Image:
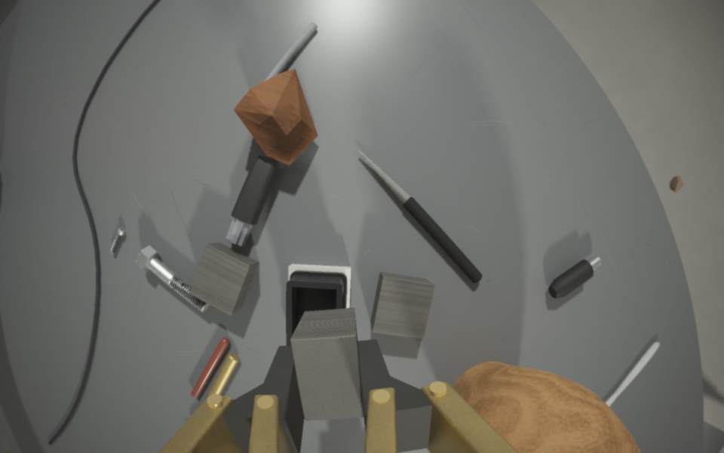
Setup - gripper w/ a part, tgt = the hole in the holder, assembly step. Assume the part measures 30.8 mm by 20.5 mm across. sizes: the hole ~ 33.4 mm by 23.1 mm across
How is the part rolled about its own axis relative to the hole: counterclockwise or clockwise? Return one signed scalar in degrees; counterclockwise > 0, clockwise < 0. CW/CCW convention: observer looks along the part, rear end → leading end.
8

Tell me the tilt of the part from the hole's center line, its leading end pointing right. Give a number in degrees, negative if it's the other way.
0

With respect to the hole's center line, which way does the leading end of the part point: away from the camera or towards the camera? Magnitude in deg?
0°

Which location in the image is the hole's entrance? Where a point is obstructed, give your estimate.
[313, 319]

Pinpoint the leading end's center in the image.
[333, 344]

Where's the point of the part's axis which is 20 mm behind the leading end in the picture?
[331, 363]

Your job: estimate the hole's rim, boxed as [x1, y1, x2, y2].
[291, 286, 336, 350]

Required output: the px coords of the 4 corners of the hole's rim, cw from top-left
[292, 286], [336, 289], [334, 350], [291, 347]

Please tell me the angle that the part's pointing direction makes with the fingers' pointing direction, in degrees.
16

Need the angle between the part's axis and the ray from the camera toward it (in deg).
22

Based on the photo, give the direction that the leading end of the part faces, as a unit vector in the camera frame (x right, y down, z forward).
[-0.04, 0.00, 1.00]

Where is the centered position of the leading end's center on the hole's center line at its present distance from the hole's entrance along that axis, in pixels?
[305, 341]

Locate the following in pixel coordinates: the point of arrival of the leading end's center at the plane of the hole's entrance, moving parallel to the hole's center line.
[336, 321]
